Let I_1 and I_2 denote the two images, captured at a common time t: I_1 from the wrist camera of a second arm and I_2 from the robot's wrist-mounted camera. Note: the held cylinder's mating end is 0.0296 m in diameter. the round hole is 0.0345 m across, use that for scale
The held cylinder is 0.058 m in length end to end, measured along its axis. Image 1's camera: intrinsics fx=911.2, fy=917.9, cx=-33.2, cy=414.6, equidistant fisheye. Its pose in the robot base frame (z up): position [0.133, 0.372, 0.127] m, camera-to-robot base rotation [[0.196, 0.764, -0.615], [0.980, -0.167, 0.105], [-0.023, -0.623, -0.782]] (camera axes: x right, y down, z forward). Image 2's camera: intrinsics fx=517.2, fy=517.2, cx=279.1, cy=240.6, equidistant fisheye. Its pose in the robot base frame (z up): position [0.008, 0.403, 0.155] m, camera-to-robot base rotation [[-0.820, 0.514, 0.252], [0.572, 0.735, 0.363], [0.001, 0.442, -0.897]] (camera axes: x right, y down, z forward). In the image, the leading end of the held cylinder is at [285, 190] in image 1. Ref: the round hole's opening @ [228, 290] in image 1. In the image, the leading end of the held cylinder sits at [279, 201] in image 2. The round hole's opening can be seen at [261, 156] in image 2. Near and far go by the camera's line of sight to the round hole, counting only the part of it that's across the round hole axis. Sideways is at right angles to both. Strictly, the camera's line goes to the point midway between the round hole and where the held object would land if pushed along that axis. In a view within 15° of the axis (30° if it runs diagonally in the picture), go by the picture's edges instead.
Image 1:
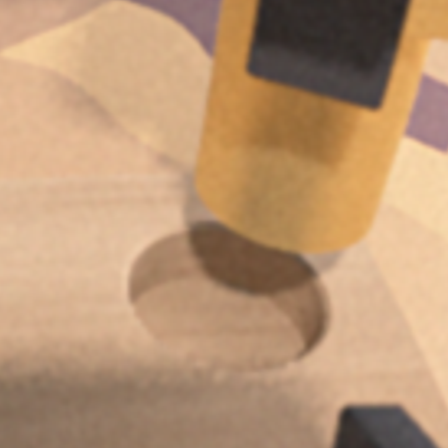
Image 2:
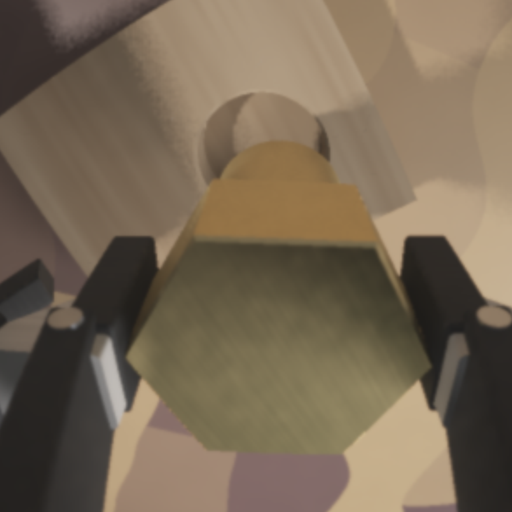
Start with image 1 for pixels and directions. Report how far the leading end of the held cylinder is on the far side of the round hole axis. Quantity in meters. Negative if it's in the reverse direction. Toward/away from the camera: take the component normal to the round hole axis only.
0.0046
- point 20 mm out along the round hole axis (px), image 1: [250, 196]

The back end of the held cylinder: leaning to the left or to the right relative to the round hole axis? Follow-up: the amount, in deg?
0.0°

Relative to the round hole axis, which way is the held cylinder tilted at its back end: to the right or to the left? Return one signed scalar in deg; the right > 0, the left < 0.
0.0
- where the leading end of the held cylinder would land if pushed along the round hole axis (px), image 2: [279, 174]
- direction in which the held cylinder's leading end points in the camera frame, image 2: [0.00, -0.44, 0.90]
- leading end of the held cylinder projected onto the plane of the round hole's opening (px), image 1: [261, 281]
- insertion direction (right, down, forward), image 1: [0.02, 0.62, 0.78]

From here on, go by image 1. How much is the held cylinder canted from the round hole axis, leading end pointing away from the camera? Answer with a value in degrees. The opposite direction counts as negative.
0.0
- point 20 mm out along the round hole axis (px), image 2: [258, 182]

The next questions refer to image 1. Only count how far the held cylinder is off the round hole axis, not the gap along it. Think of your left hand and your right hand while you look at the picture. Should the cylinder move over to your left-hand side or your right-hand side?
It should move over to the left-hand side.

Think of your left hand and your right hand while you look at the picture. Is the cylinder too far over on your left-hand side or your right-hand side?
It's too far over on the right-hand side.
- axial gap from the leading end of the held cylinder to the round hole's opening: 0.0196 m
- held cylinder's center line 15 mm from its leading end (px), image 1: [305, 110]
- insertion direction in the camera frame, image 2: [0.00, -0.44, 0.90]
